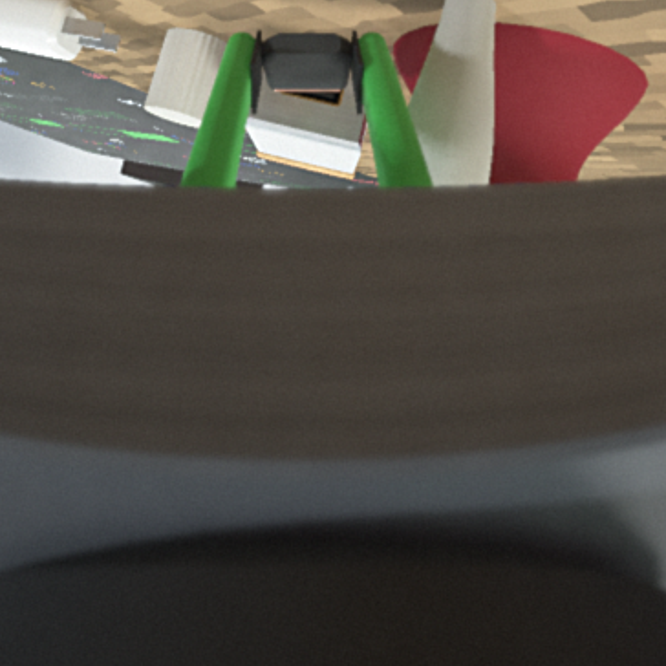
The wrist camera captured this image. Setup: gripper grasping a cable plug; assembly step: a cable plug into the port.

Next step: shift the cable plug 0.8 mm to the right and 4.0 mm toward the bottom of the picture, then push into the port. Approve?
No. That move goes the wrong way. Turn the cable plug 14° clockwise, as seen from its back end. Shift the cable plug 0.8 mm to the right and 4.0 mm toward the top of the picture. Then slide it straight in.
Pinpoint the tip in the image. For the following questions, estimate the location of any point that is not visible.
(307, 83)
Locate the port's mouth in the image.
(311, 90)
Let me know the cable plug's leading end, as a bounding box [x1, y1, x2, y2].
[275, 75, 340, 92]
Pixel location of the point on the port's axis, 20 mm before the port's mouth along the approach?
(311, 72)
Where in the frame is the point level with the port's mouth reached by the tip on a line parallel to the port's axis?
(309, 103)
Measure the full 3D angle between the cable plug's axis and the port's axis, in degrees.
1°
